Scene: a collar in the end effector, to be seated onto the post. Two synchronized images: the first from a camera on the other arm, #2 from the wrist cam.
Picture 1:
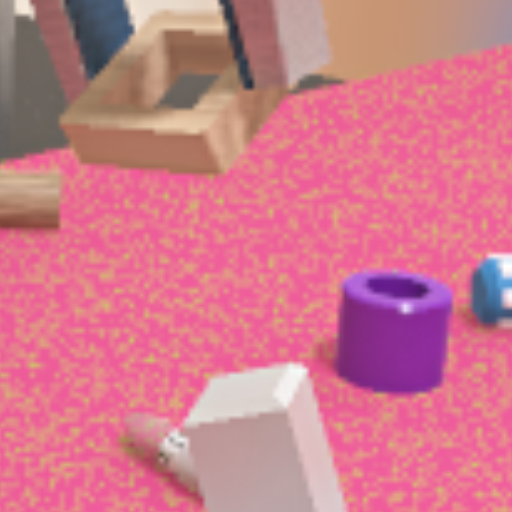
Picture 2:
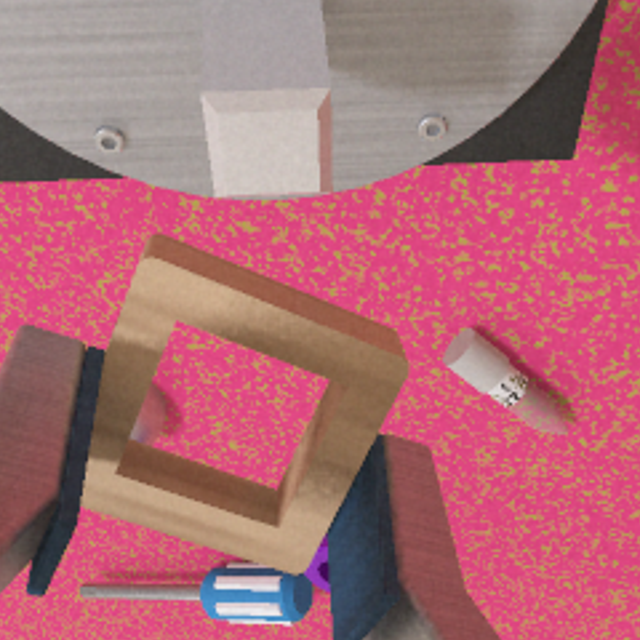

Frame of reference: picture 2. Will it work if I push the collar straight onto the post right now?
No. Swing the collar's rear end 25° to the far side, pivoting on its leading end. Twist it 27° counterclockwise, as seen from its rear end. Shift the collar 5.7 mm right and 0.9 mm to the far side. Then push it straight on.
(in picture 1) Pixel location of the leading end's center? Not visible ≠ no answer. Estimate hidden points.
[197, 111]
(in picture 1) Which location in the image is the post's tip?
[242, 385]
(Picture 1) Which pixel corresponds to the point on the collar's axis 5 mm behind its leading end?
[185, 86]
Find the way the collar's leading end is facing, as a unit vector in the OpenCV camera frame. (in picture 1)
[0.38, 0.76, 0.53]
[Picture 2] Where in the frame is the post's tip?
[270, 154]
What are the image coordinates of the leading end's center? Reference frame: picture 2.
[232, 396]
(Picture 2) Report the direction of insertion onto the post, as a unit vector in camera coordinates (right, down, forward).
[-0.09, -0.80, 0.59]
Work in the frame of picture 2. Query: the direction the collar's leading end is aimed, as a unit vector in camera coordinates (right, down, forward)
[-0.11, -0.48, 0.87]
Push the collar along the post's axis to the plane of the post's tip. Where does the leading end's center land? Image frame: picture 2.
[230, 148]
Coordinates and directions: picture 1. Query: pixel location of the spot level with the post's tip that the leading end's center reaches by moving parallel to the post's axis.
[273, 382]
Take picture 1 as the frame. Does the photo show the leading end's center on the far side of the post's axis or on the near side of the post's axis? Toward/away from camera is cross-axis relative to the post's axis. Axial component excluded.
near side
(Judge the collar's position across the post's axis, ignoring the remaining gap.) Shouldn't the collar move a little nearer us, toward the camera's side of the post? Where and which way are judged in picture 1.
No
